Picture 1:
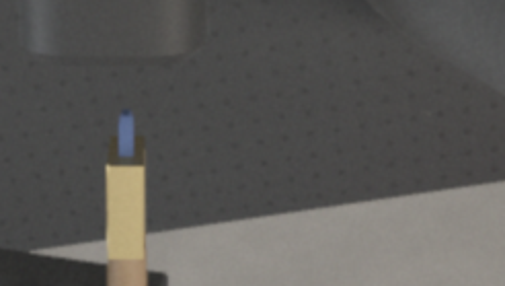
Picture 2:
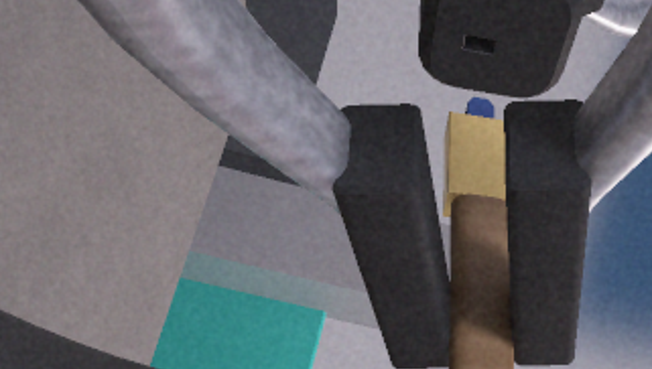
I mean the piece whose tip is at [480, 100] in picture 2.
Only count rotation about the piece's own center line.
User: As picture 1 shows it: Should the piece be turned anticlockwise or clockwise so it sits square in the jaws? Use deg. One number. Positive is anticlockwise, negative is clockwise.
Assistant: -14
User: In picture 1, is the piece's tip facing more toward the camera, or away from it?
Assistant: toward
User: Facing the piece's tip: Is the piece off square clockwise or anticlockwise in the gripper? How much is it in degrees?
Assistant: anticlockwise, 14°
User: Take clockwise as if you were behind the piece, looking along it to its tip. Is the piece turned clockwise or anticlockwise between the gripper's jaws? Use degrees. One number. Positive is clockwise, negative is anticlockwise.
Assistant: +14
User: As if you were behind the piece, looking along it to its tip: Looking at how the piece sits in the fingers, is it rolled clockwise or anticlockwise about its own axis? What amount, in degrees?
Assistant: clockwise, 14°
